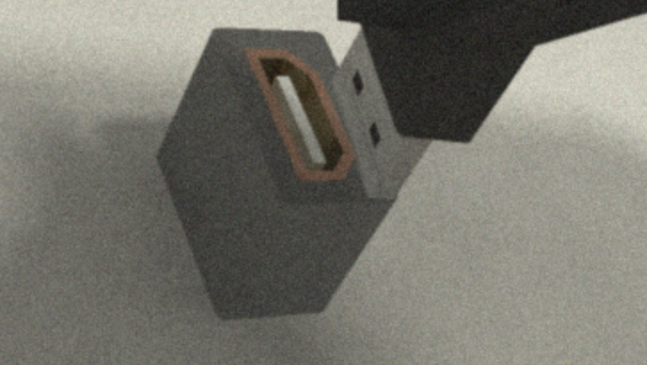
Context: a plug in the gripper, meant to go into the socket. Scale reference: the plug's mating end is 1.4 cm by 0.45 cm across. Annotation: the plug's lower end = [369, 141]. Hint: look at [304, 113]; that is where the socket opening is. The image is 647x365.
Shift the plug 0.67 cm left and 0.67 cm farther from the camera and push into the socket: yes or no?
No. Twist the plug 7° counterclockwise, as seen from its tail end. Then make that move, and guide it straight in.
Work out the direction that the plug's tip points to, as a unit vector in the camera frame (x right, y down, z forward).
[-0.42, 0.53, 0.74]
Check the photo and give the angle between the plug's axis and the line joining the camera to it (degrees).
50°
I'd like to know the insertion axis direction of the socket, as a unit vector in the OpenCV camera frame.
[-0.42, 0.53, 0.74]
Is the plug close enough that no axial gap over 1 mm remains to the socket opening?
No
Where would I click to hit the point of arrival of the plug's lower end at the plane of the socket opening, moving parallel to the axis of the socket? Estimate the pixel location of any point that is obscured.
[341, 188]
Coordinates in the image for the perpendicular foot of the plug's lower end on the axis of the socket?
[330, 65]
